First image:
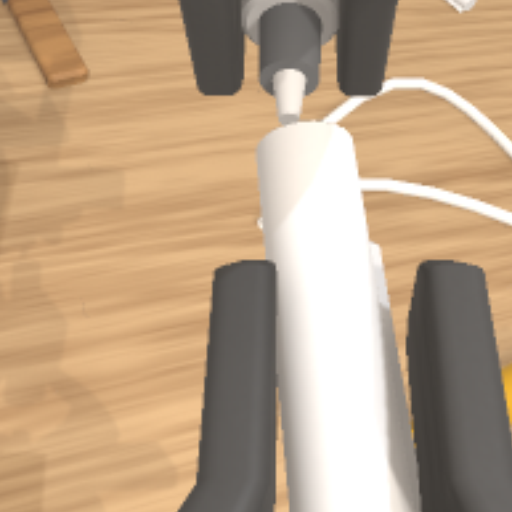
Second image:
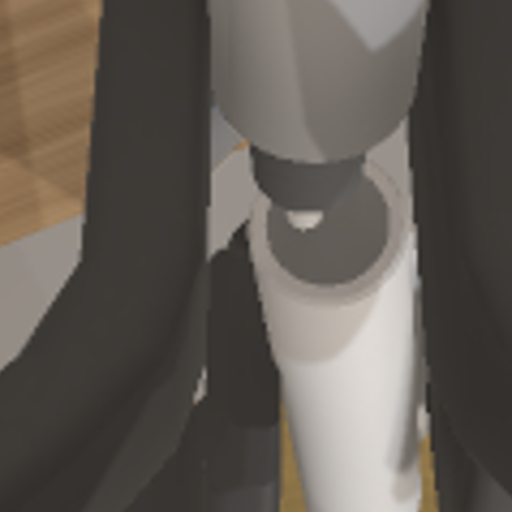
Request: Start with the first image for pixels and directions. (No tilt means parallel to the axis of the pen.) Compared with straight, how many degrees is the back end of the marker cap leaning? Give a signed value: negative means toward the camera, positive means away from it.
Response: +4°

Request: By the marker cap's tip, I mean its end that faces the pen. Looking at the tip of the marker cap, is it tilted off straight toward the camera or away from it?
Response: Toward

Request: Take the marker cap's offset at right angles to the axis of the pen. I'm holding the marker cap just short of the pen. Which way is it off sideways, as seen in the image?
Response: Right.

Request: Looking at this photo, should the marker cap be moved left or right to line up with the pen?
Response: It should be moved left.

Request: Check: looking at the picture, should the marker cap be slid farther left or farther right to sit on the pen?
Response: Farther left

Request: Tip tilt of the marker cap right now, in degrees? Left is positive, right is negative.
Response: +6°

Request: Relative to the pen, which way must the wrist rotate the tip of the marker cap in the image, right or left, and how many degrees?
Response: Right, 6 degrees

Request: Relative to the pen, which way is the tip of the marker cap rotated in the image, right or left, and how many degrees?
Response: Left, 6 degrees

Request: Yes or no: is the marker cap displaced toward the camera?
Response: No

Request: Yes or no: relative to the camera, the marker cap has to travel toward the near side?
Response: Yes

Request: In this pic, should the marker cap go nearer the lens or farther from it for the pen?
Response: Nearer
